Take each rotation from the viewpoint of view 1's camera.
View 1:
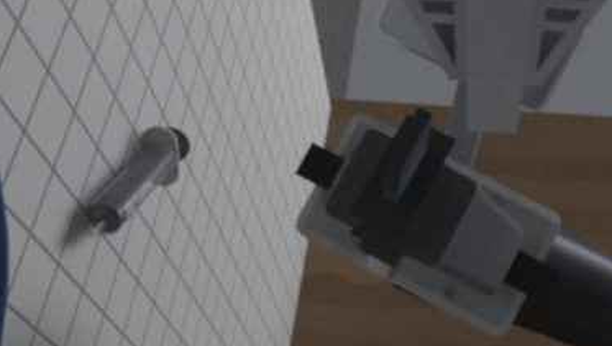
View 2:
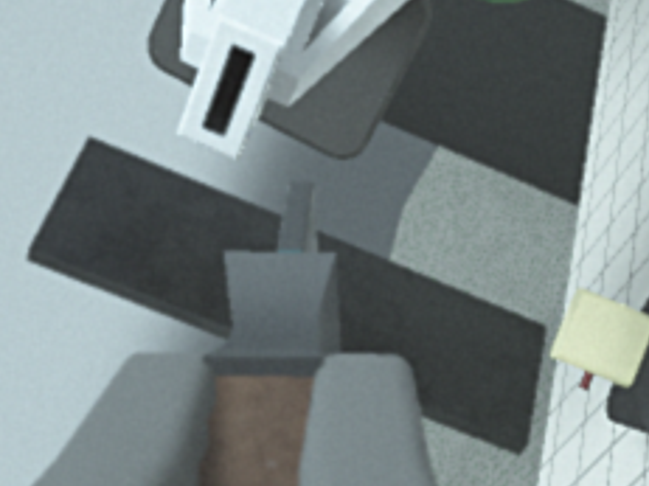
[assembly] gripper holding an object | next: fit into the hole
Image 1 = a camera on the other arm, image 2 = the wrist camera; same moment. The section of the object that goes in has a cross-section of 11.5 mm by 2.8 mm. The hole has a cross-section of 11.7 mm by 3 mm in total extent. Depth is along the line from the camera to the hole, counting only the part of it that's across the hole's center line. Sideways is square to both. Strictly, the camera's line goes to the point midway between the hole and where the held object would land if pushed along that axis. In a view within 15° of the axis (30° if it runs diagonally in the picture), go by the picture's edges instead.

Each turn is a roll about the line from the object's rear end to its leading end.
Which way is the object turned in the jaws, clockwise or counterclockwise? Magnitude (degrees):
0 deg
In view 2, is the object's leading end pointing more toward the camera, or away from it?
away
